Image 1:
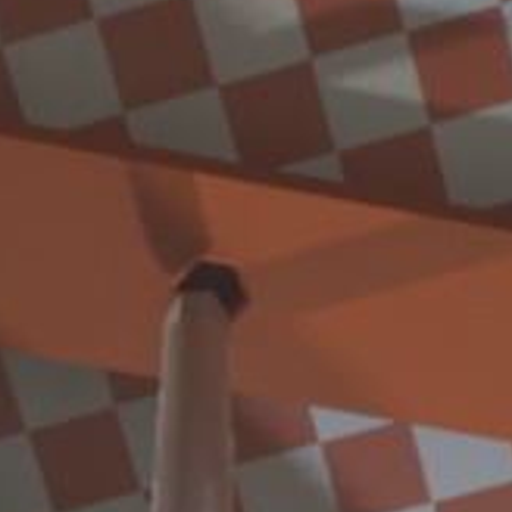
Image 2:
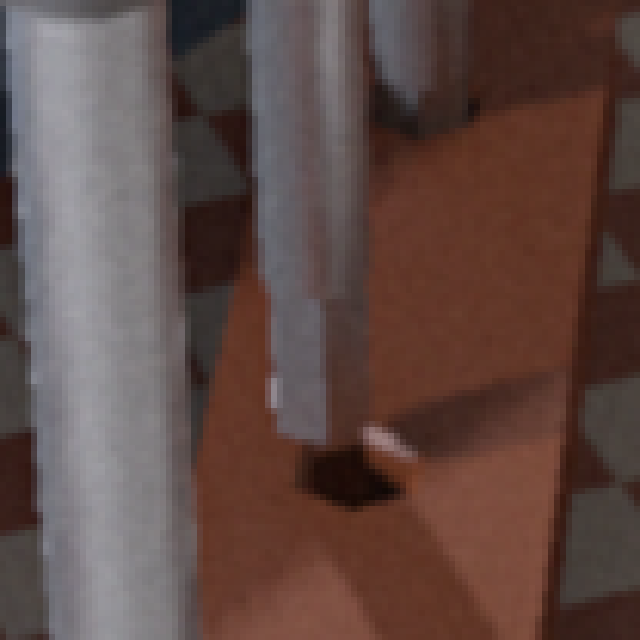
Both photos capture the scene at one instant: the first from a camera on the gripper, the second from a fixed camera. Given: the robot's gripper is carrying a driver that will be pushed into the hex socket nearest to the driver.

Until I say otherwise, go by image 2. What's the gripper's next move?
Roll the driver 11° clockwise, as seen from its tail end. Move the driver 1.8 mm right and 1.1 mm towards the camera. Then slide it straight in.
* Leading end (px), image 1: (197, 318)
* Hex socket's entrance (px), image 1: (210, 293)
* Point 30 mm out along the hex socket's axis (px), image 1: (210, 380)
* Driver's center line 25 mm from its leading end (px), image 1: (195, 393)
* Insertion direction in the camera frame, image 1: [0.00, -0.37, 0.93]
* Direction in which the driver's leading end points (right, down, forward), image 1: [0.00, -0.37, 0.93]
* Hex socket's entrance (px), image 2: (359, 467)
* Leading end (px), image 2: (323, 417)
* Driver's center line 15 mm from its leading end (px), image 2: (313, 190)
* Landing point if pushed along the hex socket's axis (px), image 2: (325, 456)
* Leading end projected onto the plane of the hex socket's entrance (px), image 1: (197, 311)
